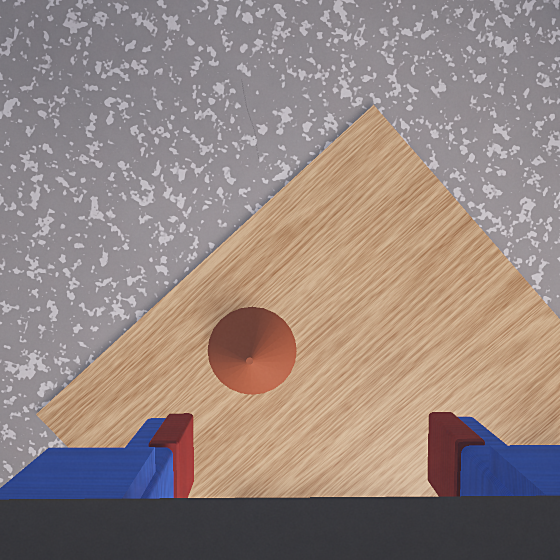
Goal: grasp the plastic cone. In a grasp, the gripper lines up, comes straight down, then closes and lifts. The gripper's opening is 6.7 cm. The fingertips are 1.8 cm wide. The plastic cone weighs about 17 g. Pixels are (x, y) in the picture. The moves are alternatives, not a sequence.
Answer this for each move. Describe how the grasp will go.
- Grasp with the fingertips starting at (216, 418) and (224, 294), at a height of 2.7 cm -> The fingers miss it, and close on air.
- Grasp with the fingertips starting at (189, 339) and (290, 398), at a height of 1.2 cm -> It slips out of the fingers as they lift.
